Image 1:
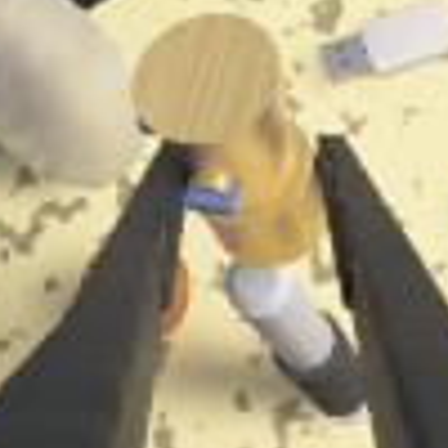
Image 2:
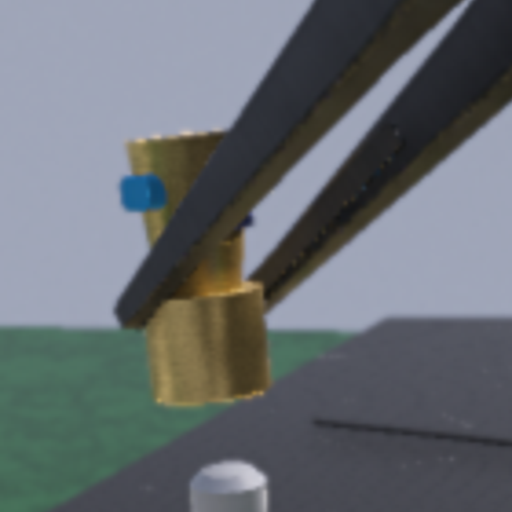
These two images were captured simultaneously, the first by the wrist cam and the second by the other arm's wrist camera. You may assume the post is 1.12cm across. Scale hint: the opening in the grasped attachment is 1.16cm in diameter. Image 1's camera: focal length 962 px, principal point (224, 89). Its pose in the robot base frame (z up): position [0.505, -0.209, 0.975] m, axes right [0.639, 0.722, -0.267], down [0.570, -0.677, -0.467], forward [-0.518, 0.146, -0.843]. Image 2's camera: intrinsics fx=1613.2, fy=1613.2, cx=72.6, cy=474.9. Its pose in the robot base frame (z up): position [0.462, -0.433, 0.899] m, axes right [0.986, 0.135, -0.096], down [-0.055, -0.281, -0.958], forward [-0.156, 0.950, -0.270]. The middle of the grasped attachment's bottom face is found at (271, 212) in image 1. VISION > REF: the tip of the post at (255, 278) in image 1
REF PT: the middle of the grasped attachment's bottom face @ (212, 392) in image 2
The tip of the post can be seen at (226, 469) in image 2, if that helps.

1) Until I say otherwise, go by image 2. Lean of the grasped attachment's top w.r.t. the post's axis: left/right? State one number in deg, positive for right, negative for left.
-2

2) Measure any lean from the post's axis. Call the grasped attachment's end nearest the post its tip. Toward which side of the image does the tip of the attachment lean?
Right

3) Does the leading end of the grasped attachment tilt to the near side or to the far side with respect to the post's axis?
Near side

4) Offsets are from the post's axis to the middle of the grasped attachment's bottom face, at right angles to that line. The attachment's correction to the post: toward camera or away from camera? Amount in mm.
Toward camera, 8.4 mm.

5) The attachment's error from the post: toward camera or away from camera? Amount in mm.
Away from camera, 8.4 mm.
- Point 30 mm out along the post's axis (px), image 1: (200, 209)
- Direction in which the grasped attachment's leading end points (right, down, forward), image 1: [0.24, 0.52, 0.82]
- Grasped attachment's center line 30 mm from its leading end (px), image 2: (191, 192)
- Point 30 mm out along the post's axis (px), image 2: (211, 268)
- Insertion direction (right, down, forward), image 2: [0.10, 0.96, 0.27]
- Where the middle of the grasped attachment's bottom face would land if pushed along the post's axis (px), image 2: (216, 455)
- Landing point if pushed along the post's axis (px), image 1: (285, 234)
